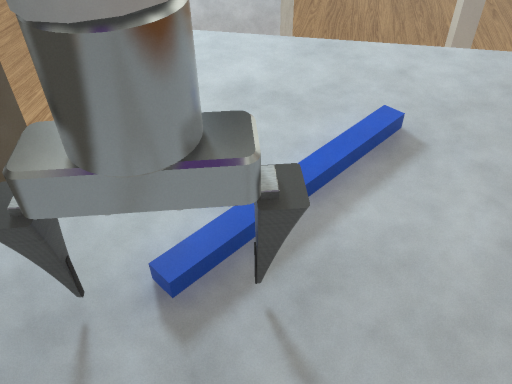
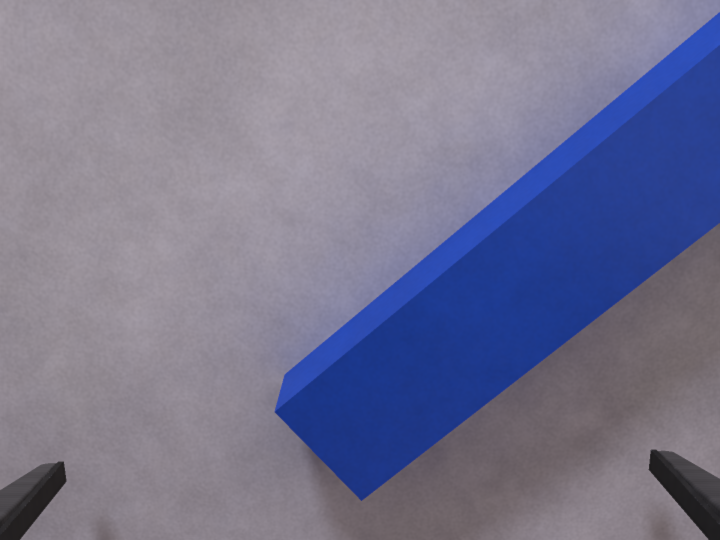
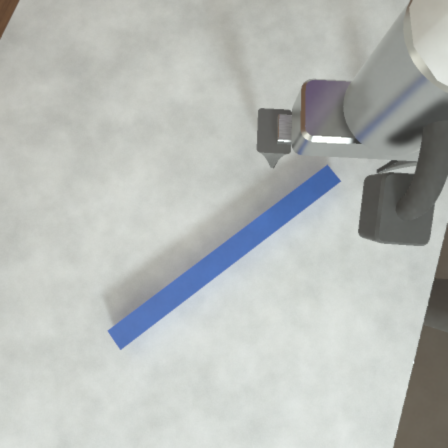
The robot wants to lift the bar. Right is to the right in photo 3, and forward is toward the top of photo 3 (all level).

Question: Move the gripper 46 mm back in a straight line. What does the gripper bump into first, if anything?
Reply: The bar
